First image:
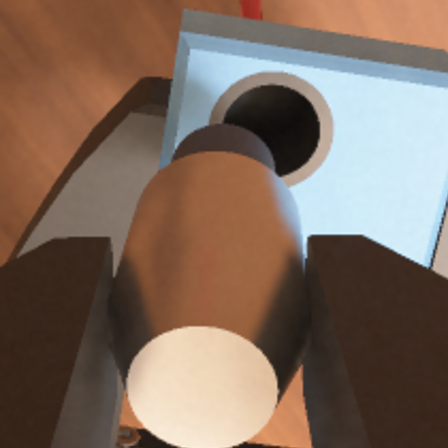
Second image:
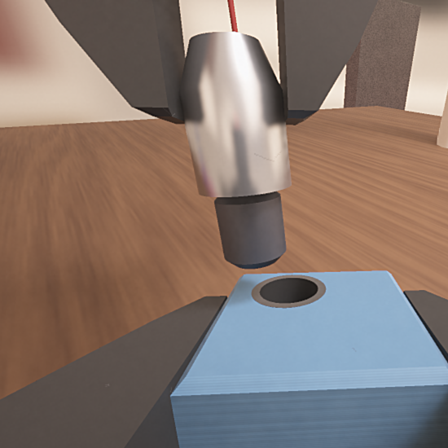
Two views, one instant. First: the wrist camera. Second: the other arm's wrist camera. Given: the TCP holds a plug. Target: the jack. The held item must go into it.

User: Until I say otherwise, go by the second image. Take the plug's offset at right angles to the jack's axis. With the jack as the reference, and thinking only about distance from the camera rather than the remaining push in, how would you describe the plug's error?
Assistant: Closer to the camera than the target
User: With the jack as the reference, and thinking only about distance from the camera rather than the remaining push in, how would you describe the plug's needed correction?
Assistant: Further from the camera
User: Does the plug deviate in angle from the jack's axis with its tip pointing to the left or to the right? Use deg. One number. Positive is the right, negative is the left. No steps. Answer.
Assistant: 3
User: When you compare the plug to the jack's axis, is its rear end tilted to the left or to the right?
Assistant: left
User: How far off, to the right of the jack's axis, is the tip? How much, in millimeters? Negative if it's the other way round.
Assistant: -5.9
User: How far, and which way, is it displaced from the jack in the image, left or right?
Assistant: 5.9 mm left
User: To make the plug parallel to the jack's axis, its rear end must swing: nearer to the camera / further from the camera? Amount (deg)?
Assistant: further, 3°
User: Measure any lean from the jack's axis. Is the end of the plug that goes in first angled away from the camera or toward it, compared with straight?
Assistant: away
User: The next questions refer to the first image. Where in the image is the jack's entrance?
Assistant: (270, 131)
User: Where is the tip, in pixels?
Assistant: (223, 165)
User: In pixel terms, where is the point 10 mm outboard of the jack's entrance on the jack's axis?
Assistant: (278, 163)
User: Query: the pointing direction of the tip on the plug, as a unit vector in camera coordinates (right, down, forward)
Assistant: [0.05, -0.32, 0.95]
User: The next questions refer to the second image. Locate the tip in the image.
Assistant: (257, 260)
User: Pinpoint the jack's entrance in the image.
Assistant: (289, 289)
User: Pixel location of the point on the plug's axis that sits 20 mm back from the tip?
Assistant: (241, 152)
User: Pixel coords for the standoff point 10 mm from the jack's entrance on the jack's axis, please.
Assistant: (287, 243)
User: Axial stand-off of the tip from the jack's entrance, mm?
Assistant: 7.5 mm
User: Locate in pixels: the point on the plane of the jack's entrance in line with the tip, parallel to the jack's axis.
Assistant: (259, 295)
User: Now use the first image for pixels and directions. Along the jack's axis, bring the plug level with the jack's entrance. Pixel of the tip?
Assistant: (221, 142)
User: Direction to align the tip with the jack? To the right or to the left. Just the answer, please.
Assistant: right
